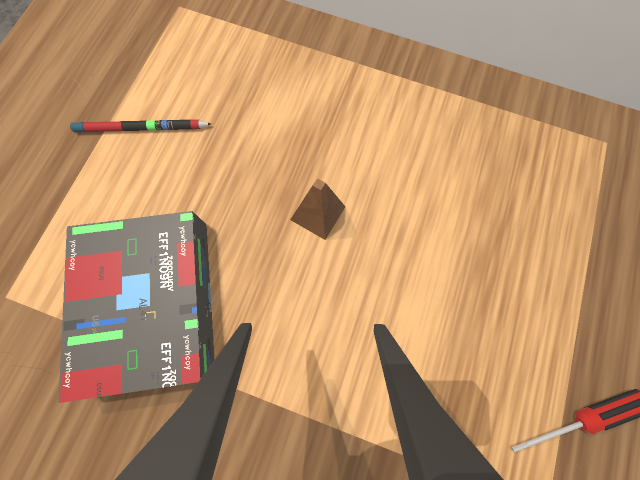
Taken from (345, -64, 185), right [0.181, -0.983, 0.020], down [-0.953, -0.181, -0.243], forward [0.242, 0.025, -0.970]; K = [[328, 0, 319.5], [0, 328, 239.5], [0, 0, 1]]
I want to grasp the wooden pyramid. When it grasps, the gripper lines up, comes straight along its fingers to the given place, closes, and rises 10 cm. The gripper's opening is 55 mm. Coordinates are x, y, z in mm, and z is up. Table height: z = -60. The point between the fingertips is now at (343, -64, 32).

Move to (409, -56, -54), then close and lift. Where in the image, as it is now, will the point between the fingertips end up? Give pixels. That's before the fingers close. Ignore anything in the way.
(319, 235)

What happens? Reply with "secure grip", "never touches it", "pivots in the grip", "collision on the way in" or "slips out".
slips out

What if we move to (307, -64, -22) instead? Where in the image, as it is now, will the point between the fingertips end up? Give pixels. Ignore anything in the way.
(301, 388)

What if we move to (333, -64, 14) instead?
(309, 347)

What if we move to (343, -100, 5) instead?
(380, 339)

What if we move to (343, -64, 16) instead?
(313, 326)
